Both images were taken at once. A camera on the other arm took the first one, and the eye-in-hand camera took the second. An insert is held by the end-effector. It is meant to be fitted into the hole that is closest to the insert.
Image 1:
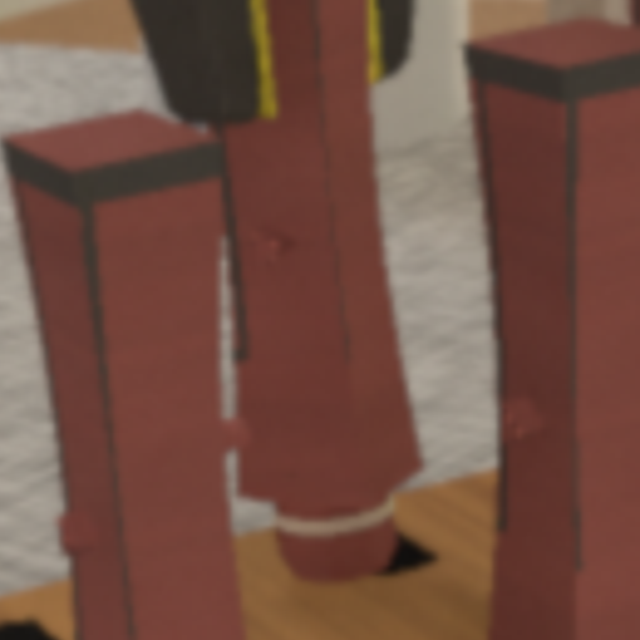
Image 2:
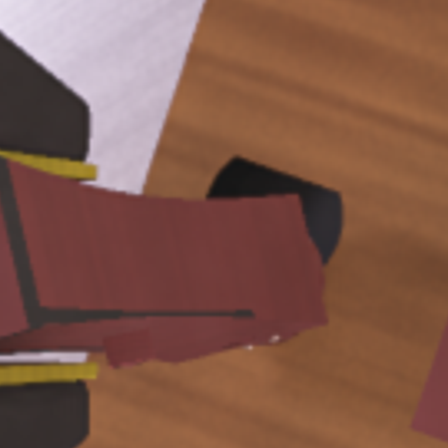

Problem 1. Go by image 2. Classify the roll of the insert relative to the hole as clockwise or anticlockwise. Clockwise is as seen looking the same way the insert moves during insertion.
anticlockwise
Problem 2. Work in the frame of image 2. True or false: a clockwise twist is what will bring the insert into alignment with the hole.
True
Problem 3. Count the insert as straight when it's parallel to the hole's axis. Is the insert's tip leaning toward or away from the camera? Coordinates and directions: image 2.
It's leaning toward the camera.
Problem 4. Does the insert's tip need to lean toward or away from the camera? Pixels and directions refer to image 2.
It needs to lean away from the camera.
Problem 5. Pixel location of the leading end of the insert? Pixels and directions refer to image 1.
(339, 565)
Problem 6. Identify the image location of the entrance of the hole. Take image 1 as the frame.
(379, 550)
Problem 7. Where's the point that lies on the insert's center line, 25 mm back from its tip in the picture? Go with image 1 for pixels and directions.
(312, 320)
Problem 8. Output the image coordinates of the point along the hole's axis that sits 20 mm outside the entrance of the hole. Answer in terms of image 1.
(368, 360)
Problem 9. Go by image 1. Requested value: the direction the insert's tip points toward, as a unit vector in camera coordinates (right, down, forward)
[0.16, 0.92, 0.37]
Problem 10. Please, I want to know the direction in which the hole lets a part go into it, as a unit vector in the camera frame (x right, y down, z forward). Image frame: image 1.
[0.12, 0.90, 0.42]
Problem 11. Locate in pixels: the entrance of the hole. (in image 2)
(272, 216)
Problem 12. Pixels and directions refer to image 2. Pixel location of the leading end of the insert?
(272, 281)
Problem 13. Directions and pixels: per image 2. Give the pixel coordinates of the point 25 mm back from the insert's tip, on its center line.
(158, 277)
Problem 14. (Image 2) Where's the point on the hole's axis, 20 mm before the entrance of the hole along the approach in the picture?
(199, 209)
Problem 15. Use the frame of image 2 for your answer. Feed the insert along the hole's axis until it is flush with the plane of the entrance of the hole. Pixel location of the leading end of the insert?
(273, 281)
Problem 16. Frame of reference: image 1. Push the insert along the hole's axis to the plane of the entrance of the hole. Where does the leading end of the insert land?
(339, 570)
